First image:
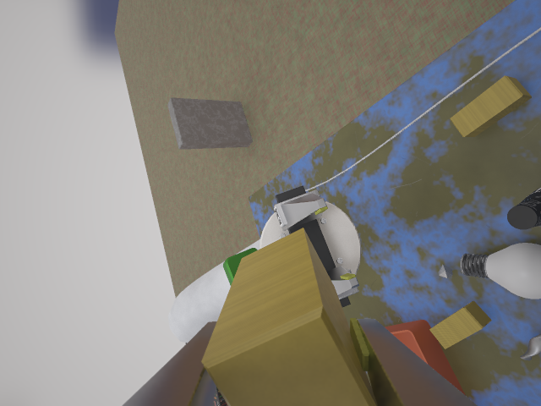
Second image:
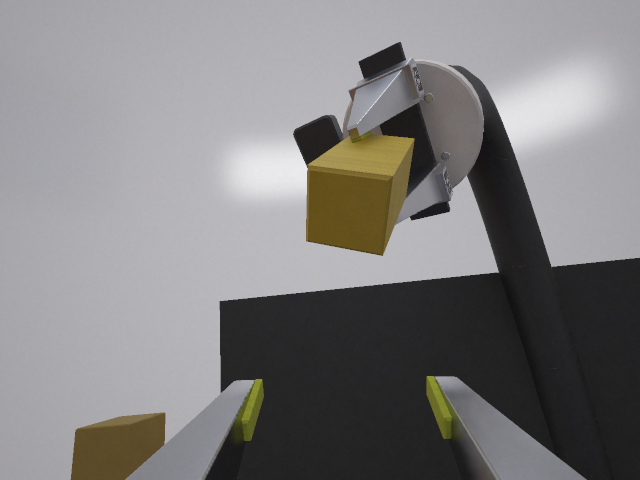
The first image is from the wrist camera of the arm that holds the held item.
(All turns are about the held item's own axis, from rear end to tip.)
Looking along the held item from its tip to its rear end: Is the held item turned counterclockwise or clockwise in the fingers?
Clockwise

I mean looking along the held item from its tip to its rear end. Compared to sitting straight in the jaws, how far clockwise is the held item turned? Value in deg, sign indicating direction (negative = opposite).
25

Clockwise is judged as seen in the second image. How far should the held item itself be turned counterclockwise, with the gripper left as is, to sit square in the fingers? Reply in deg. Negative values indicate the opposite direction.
25

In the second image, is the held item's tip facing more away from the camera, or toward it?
Toward
